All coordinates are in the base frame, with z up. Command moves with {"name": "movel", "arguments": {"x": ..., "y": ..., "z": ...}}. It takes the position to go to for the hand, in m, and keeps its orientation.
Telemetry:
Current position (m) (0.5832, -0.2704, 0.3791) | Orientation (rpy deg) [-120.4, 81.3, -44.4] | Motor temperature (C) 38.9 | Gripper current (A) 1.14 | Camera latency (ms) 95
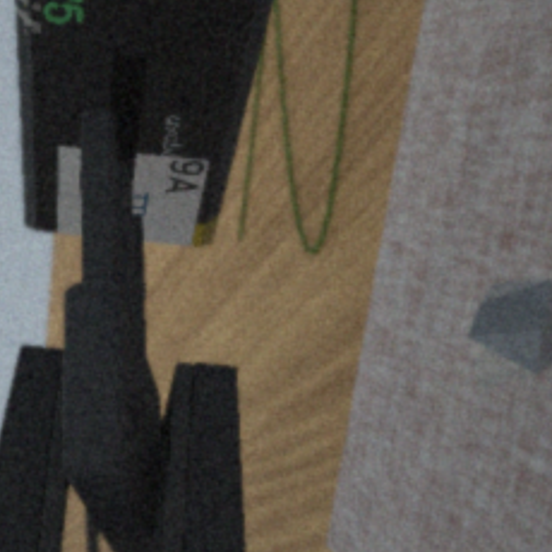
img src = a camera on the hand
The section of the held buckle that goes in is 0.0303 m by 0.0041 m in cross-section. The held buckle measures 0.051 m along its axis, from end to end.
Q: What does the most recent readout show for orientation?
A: [-120.4, 81.3, -44.4]
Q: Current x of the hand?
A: 0.5832 m
